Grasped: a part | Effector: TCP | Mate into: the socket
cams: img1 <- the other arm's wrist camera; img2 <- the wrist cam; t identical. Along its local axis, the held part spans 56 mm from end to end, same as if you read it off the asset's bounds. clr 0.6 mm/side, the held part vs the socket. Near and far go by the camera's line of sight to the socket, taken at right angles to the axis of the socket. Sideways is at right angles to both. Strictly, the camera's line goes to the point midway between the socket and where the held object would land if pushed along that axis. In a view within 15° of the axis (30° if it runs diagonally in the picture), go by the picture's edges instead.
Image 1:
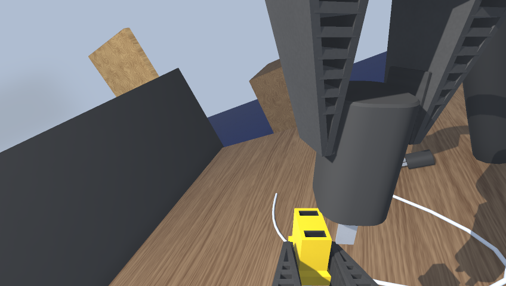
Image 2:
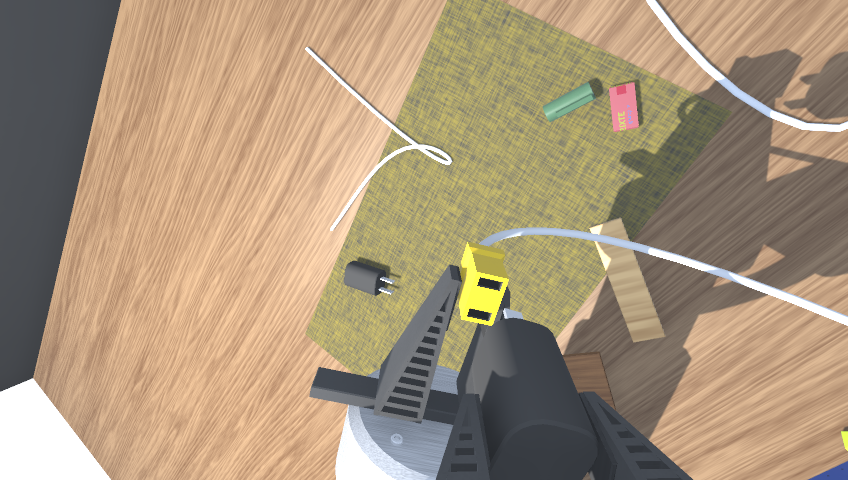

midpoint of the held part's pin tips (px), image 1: (340, 230)
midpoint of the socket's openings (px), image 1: (311, 222)
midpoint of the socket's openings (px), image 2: (484, 299)
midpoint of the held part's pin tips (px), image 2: (505, 325)
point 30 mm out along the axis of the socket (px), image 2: (497, 352)
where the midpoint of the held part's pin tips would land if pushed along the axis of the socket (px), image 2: (504, 322)
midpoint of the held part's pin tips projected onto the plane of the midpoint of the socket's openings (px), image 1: (339, 235)
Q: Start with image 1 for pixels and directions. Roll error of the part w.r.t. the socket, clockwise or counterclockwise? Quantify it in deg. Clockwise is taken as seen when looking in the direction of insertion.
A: clockwise, 4 deg
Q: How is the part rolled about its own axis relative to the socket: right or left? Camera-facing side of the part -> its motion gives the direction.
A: left
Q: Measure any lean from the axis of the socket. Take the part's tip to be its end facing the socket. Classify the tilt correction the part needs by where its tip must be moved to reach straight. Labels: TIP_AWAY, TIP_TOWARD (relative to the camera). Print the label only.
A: TIP_TOWARD
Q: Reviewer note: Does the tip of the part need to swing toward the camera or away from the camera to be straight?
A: The tip needs to swing 3° toward the camera.
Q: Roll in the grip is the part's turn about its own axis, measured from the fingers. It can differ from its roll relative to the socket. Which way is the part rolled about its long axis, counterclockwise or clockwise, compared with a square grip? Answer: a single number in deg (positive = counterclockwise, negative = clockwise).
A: -19
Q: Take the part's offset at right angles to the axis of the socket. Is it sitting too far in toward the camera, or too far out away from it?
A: Too far in toward the camera
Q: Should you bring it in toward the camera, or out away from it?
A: Out away from it
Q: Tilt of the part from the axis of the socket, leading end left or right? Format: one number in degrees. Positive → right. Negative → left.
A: -1
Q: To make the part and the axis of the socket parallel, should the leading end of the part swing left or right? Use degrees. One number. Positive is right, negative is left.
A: 1
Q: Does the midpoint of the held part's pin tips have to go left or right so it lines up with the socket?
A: left
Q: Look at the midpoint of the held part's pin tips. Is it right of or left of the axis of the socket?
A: right
